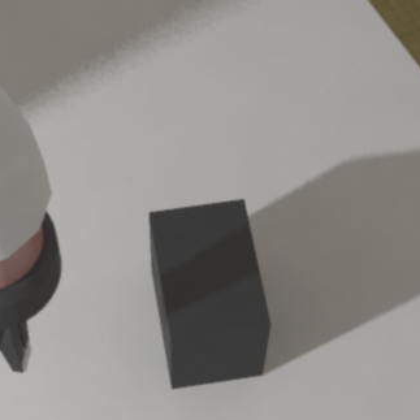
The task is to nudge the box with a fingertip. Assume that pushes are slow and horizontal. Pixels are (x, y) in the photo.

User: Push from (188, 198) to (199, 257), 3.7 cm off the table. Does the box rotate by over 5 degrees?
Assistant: No
